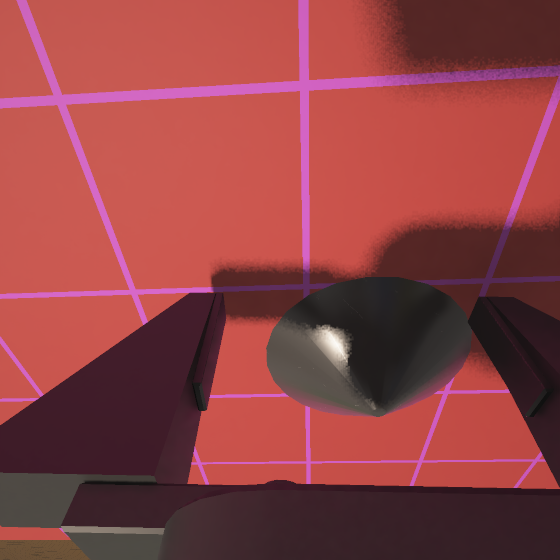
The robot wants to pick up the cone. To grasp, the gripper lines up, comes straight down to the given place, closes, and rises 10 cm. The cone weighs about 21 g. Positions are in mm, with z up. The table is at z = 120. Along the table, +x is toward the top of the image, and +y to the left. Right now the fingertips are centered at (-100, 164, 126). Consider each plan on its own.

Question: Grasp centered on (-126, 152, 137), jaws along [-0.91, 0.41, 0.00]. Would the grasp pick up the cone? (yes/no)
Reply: no

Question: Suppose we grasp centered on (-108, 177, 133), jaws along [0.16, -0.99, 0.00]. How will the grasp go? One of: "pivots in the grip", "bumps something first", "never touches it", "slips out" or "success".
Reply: never touches it
